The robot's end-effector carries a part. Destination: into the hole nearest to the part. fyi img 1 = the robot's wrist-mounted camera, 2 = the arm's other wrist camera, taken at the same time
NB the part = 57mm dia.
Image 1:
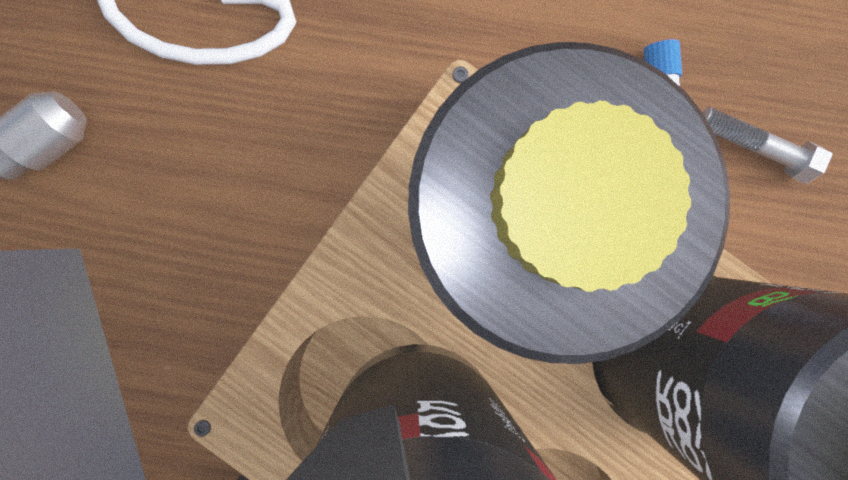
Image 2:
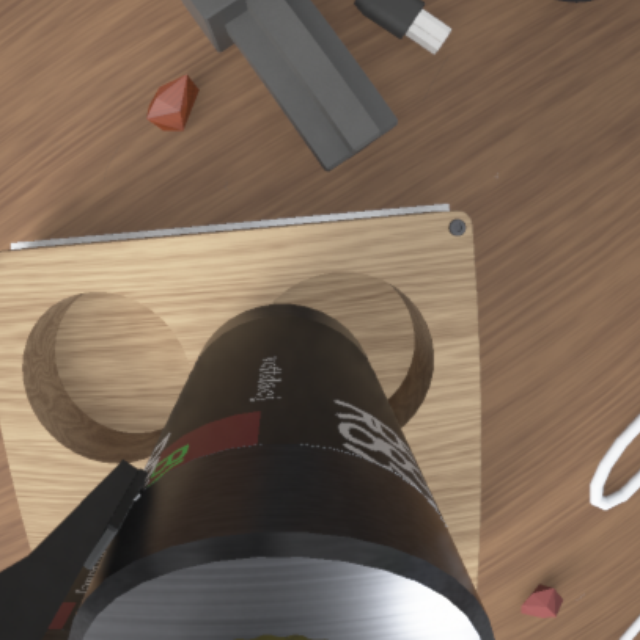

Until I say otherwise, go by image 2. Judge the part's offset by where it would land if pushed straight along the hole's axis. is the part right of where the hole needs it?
no
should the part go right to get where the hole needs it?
yes
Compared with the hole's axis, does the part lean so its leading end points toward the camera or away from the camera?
Toward
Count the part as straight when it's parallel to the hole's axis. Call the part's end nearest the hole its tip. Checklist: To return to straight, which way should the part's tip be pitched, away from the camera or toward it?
The tip should be pitched 3.6° away from the camera.
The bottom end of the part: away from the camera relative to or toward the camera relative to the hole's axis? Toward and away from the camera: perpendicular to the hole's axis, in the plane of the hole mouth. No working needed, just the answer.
Away
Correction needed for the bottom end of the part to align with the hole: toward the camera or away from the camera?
Toward
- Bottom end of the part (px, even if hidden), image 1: [417, 426]
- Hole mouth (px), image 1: [364, 402]
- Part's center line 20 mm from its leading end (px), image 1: [419, 446]
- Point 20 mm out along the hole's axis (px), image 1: [357, 422]
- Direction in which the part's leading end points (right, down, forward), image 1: [-0.04, 0.05, 1.00]
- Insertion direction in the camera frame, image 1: [0.00, 0.00, 1.00]
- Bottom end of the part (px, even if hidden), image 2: [282, 389]
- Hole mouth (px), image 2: [342, 365]
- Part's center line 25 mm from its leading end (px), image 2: [282, 420]
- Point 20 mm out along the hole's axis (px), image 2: [348, 383]
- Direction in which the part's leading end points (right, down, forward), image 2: [-0.01, -0.06, 1.00]
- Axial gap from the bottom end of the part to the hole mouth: 3 mm
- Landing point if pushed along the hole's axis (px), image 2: [282, 386]
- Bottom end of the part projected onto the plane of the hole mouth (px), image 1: [417, 423]
